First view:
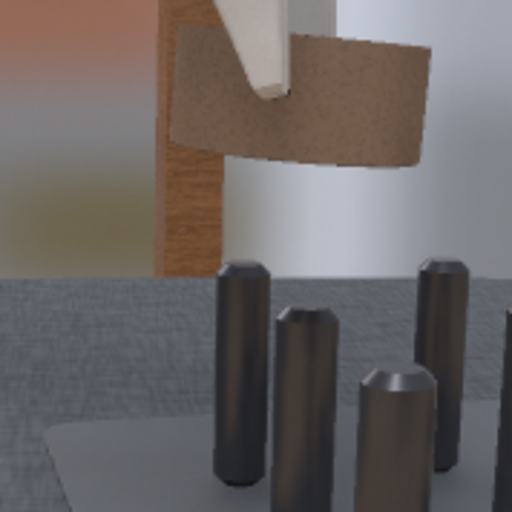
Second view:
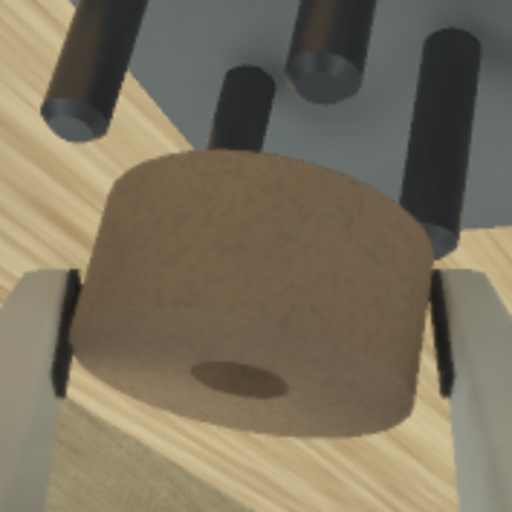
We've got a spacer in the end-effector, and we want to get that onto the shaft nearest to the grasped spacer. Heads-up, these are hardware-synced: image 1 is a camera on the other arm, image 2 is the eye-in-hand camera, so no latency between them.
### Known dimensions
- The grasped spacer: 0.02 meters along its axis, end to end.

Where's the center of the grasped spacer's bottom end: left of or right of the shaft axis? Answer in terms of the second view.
left
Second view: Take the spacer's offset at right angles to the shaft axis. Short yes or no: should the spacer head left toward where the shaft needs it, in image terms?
No
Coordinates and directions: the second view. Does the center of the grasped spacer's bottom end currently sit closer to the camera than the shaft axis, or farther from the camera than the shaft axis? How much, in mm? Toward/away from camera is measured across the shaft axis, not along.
closer, 2 mm
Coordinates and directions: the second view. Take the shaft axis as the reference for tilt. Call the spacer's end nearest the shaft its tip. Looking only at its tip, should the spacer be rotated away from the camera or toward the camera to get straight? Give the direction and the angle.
Away from the camera, 3°
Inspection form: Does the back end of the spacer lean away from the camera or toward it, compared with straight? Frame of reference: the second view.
The back end leans 3° away from the camera.
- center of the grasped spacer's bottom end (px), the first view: (294, 150)
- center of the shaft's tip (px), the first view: (307, 305)
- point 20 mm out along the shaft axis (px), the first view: (311, 191)
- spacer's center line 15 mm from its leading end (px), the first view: (302, 62)
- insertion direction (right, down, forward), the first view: [-0.03, 0.96, 0.28]
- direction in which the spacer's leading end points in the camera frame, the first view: [-0.09, 0.95, 0.28]
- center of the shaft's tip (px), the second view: (320, 88)
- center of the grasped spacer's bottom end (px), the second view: (269, 238)
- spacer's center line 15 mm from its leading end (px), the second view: (247, 345)
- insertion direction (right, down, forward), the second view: [0.18, -0.87, 0.46]
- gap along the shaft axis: 27 mm
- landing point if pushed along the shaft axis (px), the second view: (304, 74)
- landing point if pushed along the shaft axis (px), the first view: (290, 307)
